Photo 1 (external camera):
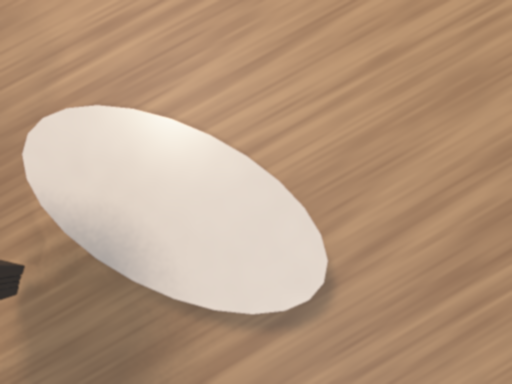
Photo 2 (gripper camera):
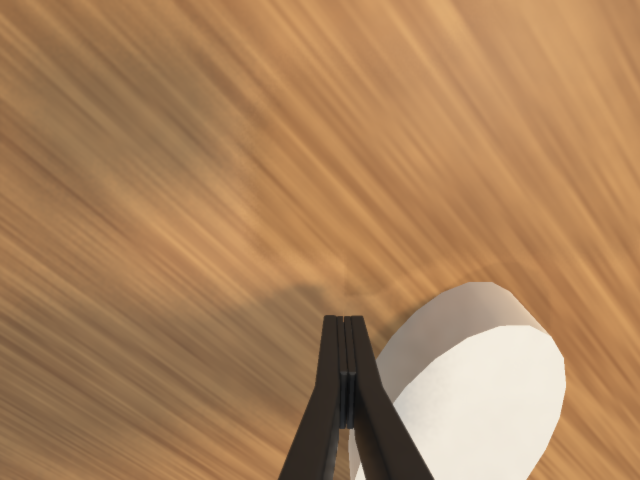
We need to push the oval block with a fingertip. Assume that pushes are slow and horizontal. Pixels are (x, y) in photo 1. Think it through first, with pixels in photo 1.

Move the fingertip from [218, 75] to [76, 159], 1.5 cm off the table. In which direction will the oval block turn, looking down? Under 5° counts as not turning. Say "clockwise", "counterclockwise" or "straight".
Center of mass: [178, 209]
Looking along the push, its line passes 4.3 cm right of the center of mass.
Pushing on the right turns it counterclockwise.
Answer: counterclockwise
